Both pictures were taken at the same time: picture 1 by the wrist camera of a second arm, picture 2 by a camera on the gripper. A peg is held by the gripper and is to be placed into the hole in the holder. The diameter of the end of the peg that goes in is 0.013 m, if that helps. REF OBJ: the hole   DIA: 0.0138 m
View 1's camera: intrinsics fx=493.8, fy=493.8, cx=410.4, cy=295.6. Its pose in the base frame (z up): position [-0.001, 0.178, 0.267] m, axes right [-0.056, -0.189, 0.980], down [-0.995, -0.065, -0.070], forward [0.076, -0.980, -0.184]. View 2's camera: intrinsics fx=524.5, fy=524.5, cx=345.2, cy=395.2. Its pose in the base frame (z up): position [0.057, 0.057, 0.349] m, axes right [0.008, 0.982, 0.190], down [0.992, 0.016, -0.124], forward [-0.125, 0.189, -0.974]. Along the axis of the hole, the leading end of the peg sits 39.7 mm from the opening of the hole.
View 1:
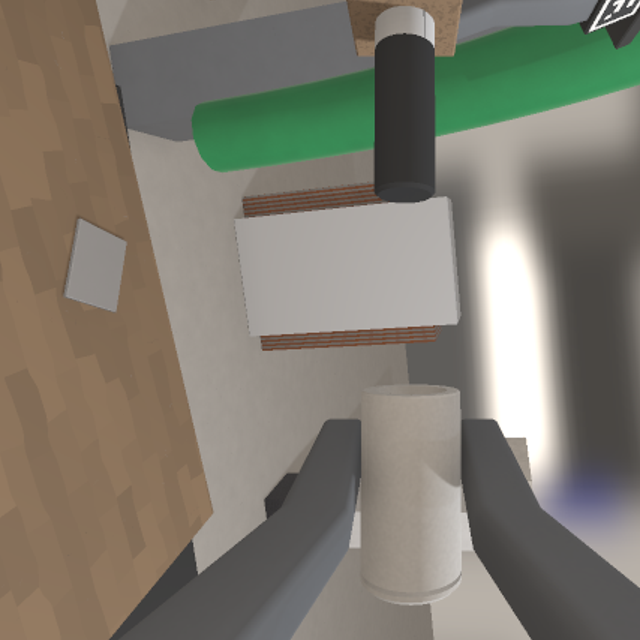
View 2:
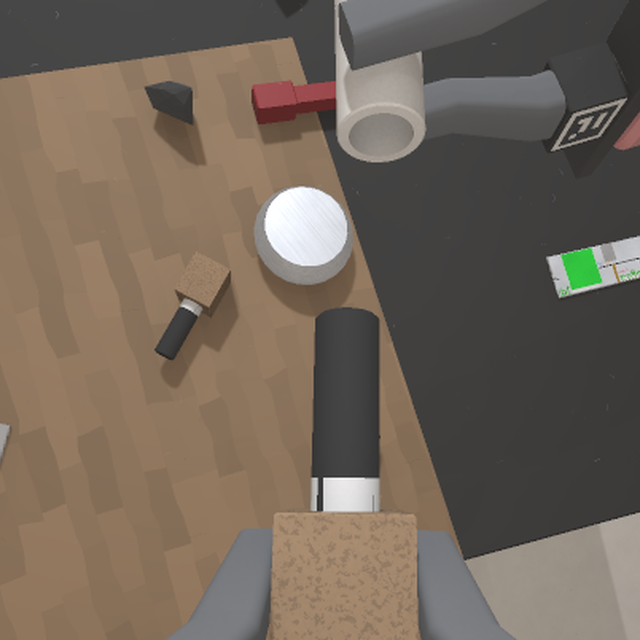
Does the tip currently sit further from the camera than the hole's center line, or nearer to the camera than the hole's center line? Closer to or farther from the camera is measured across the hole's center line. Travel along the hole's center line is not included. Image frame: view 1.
Further
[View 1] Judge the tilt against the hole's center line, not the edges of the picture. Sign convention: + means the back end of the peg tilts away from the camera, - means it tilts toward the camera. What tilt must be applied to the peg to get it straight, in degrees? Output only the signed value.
-2
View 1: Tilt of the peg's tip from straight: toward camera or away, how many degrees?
Toward, 2°
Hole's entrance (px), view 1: (410, 389)
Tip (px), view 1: (404, 195)
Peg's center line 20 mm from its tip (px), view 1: (404, 105)
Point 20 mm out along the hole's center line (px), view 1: (410, 285)
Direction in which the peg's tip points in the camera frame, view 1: [0.00, 1.00, -0.10]
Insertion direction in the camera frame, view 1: [0.00, 1.00, -0.07]
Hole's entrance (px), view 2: (381, 136)
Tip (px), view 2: (347, 317)
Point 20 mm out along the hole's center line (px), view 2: (384, 223)
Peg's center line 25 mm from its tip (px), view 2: (346, 441)
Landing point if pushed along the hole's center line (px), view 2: (343, 140)
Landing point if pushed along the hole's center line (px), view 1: (404, 385)
